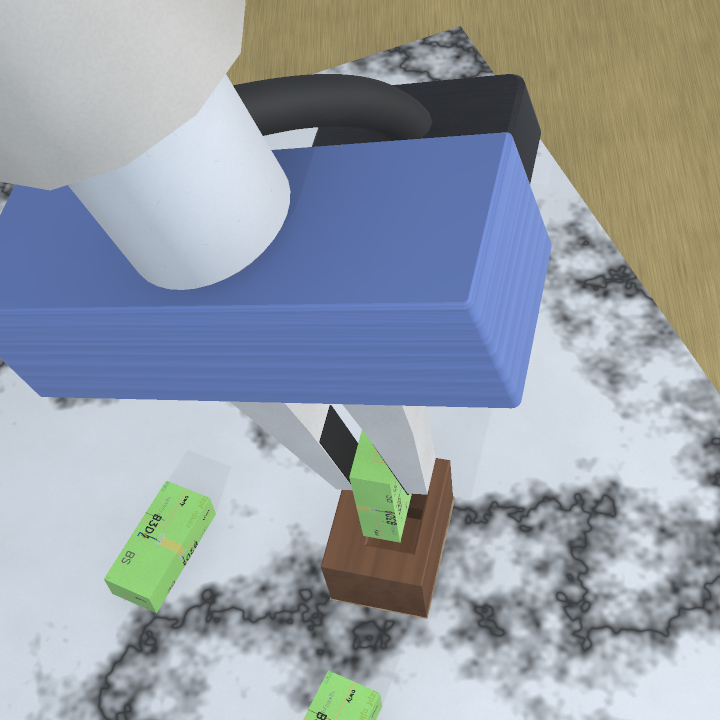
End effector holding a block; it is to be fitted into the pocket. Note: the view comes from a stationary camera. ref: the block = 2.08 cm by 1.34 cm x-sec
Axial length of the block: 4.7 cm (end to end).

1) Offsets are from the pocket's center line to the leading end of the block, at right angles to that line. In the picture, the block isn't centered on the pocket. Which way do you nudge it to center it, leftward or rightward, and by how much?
Rightward, 2.9 mm
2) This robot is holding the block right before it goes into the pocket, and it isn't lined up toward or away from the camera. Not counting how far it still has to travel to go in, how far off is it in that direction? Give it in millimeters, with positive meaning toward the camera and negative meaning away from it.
+4.3 mm
